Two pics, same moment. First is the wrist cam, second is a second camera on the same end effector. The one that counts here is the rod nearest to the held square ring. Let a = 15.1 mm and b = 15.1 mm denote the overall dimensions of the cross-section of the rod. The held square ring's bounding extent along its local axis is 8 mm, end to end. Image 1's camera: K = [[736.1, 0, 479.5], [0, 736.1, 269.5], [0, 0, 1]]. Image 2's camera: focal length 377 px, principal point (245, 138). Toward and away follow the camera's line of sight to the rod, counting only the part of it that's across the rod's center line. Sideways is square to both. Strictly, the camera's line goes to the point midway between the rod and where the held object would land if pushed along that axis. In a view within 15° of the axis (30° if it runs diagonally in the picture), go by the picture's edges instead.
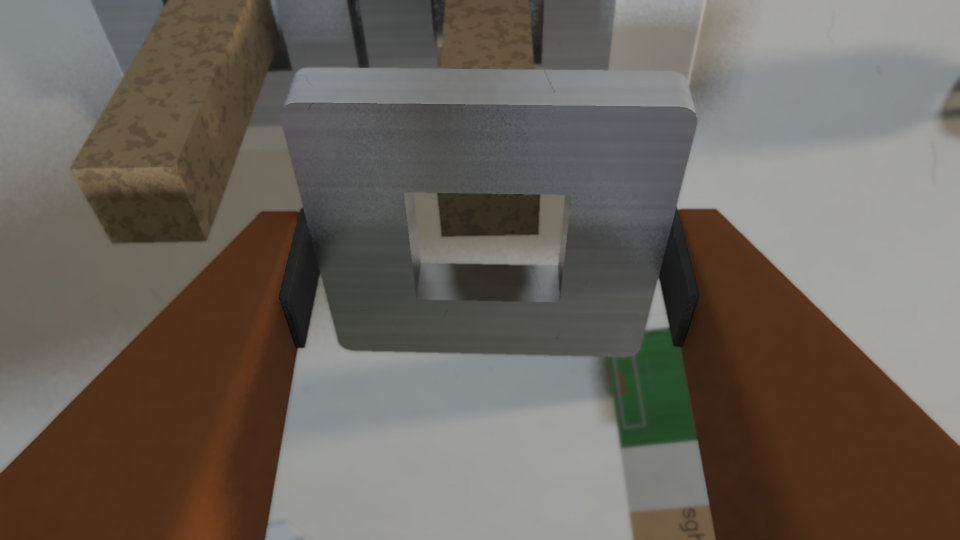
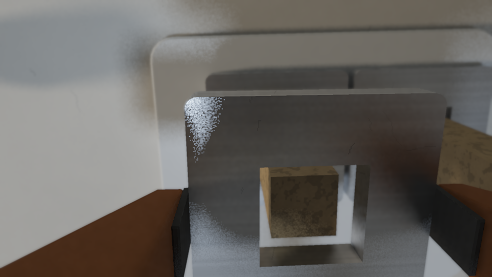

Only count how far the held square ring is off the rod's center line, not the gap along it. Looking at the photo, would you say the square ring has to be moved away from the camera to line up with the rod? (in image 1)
No

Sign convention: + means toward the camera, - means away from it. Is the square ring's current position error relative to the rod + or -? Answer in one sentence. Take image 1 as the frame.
The error is -.

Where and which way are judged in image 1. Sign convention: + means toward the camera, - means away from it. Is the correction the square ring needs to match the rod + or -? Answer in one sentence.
The correction is +.

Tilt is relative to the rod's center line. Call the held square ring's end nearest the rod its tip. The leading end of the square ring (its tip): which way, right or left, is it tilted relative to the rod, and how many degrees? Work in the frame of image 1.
Right, 2°

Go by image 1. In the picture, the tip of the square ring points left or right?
right

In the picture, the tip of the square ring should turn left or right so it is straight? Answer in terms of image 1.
left
